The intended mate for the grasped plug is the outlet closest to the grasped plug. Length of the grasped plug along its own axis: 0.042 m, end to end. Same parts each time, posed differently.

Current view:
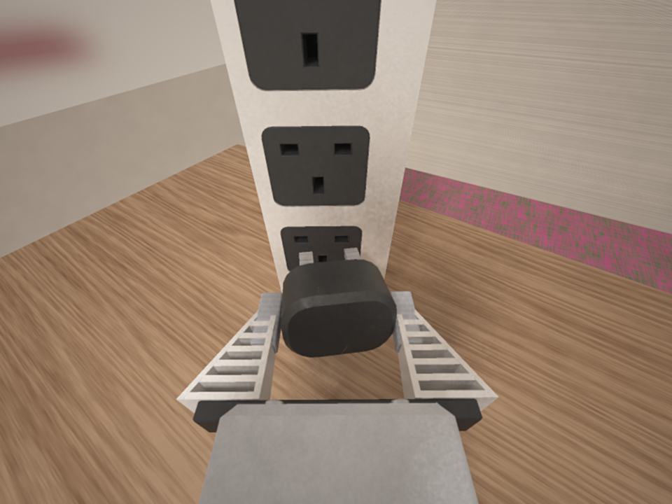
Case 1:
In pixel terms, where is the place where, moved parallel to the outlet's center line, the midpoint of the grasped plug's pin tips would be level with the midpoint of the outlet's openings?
(329,246)
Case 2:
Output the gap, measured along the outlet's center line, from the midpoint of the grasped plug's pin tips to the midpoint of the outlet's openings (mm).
16.6 mm

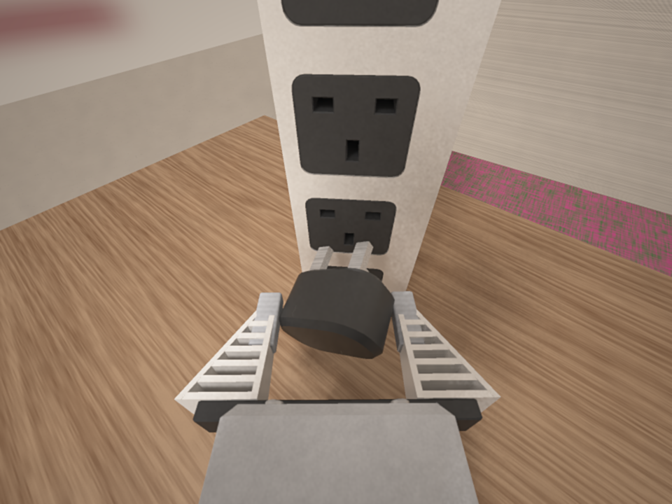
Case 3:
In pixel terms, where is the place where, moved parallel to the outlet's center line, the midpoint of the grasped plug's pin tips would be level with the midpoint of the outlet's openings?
(356,234)
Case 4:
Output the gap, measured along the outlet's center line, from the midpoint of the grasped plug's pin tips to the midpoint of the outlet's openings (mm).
16.0 mm

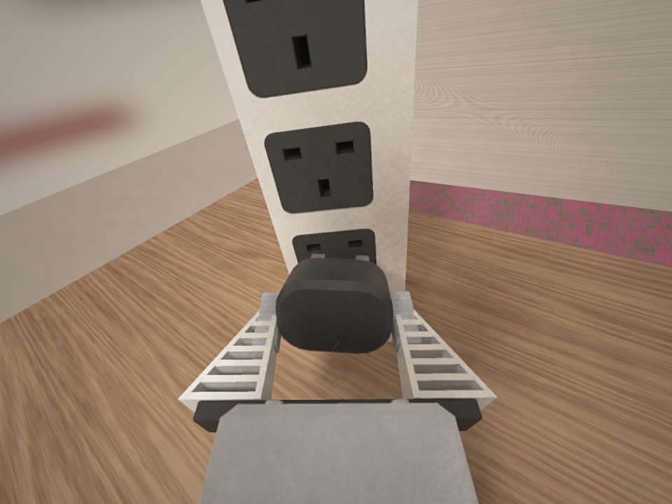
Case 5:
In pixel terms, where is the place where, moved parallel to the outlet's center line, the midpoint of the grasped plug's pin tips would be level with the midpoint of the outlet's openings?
(339,260)
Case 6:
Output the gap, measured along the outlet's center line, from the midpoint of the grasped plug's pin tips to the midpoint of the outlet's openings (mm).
11.5 mm

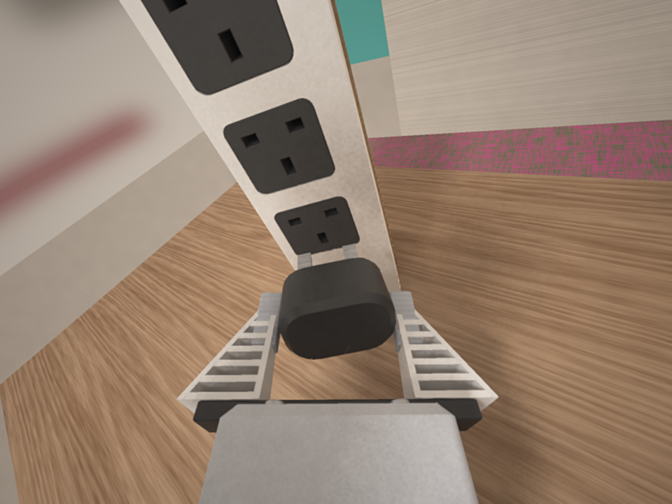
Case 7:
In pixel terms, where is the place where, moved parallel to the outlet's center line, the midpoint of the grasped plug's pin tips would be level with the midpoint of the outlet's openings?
(330,226)
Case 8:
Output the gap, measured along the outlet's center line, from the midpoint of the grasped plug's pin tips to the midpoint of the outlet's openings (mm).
31.8 mm

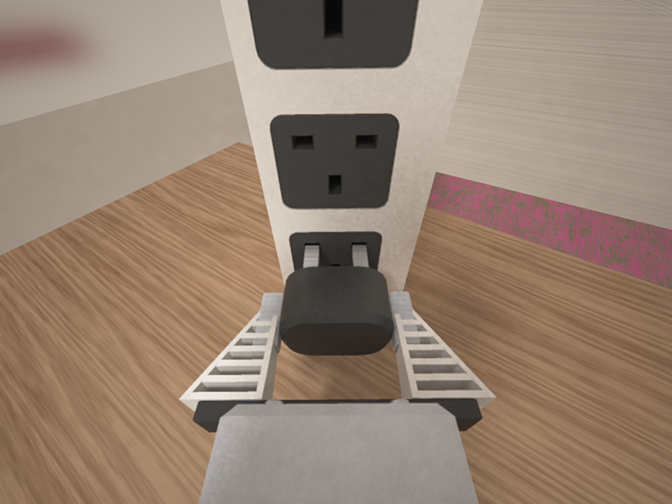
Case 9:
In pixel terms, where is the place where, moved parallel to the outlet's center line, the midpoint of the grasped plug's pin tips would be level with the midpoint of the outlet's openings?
(335,260)
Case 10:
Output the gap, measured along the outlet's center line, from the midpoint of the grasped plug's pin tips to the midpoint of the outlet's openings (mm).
0.7 mm

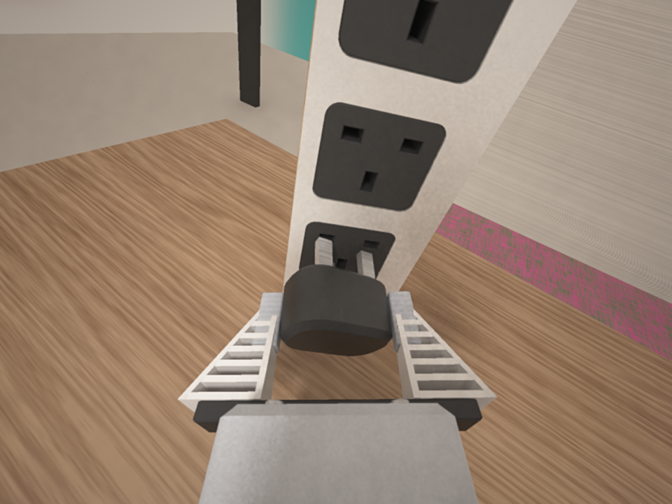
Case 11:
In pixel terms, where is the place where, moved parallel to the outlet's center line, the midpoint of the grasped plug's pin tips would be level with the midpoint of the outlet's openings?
(334,251)
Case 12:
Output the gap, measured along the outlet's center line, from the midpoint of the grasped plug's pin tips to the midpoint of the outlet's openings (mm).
4.1 mm

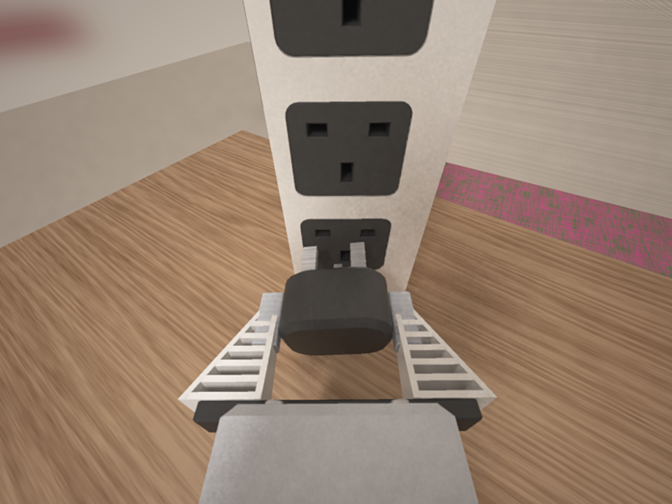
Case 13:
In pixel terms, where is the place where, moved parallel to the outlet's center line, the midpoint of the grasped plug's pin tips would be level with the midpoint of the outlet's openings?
(336,247)
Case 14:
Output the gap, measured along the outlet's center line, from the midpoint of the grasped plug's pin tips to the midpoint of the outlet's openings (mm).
8.1 mm

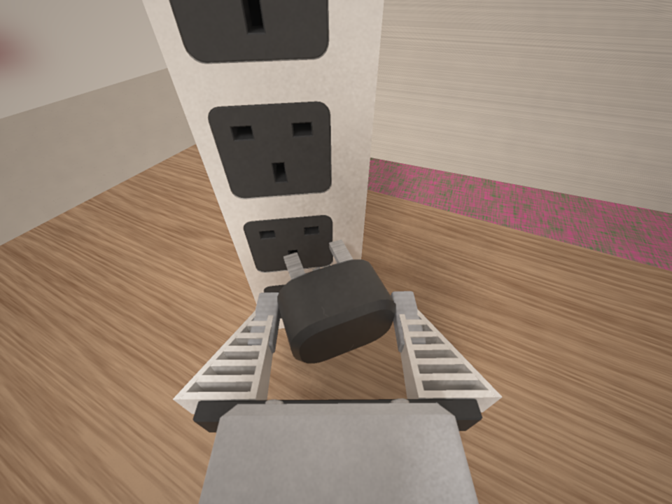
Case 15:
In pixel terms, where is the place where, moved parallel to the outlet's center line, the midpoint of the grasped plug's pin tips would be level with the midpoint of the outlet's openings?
(313,244)
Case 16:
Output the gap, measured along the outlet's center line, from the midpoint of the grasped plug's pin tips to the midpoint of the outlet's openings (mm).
13.6 mm
